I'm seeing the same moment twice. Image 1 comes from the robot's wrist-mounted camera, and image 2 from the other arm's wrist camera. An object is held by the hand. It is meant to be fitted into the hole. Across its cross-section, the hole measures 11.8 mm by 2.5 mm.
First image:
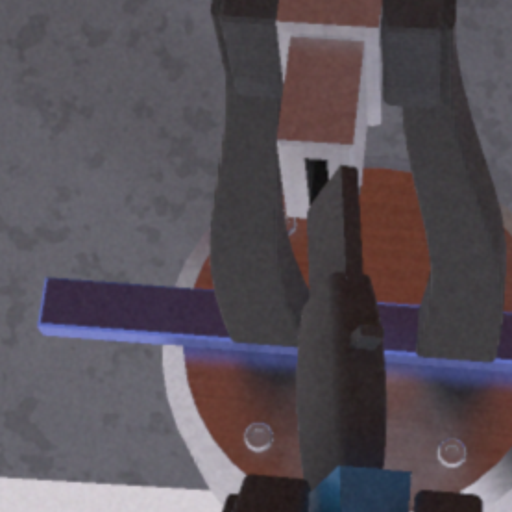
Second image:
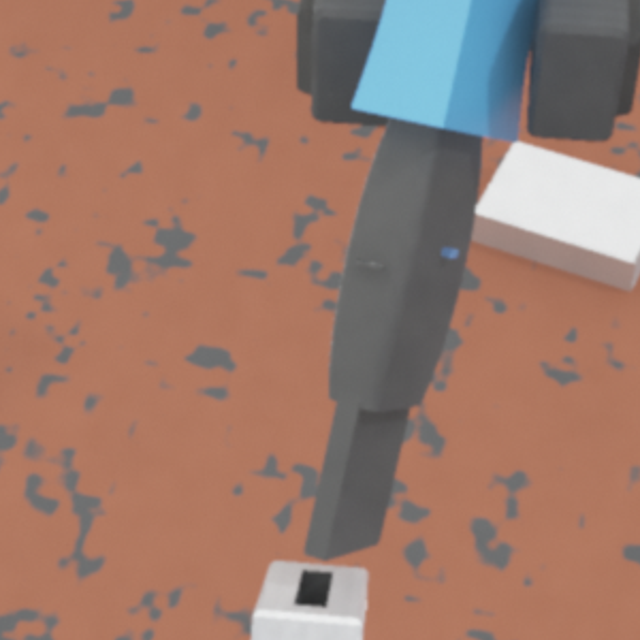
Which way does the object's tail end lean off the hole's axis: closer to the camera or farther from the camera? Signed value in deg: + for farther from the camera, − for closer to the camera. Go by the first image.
-1

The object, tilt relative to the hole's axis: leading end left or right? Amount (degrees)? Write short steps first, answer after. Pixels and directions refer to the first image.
Leading end at [331, 188]
30 mm back along its center line: [343, 458]
If it were straight, that would be at [301, 457]
The difference has a component of 41.8 px right
At about 10.11 px/mm, that's 41.8 / 10.11 = 4.1 mm
Its tail end leans asin(4.1 / 30) = 8° that way, so its leading end points left
Answer: 8° left

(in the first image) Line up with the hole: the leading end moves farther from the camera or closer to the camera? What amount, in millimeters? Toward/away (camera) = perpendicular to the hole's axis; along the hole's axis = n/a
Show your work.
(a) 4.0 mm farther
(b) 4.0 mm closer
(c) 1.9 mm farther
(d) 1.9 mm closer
The first image: leading end at [331, 188], hole at [318, 184]
The second image: leading end at [341, 549], hole at [314, 588]
Let g be the gap along the axis, d the offset away from the first image's camera, and s the offset to the right in the first image
s ≈ 1.5 mm
In the first image it looks 0.3 mm out along the axis: 0.89 g + 0.46 d = 0.3
In the second image it looks 3.2 mm out along the axis: 0.97 g - 0.23 d - 0.03 s = 3.2
Solving: g = 2.4 mm, d = -4.0 mm
Answer: a

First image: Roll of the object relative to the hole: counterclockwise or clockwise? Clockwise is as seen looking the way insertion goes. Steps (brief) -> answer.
Across its leading end, its midline runs from [323, 187] to [339, 189]
Matched to the hole, that would run from [323, 189] to [339, 188]
So it's rolled about 21° clockwise
Answer: clockwise

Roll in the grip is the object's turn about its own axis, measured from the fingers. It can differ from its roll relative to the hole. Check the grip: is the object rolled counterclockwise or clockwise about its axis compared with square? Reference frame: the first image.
clockwise

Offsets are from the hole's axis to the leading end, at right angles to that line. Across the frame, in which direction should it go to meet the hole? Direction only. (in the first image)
left

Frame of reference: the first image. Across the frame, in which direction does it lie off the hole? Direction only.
right
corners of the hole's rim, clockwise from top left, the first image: [304, 157], [327, 159], [331, 210], [309, 208]
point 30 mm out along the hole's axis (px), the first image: [288, 446]
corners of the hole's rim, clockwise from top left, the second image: [302, 569], [333, 572], [326, 607], [293, 604]
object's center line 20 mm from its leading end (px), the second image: [397, 304]
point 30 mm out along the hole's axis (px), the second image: [344, 199]
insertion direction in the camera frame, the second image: [-0.07, 0.98, 0.19]
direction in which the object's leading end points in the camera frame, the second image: [-0.21, 0.96, 0.20]
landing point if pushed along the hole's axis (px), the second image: [339, 578]
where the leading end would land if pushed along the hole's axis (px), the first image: [333, 169]
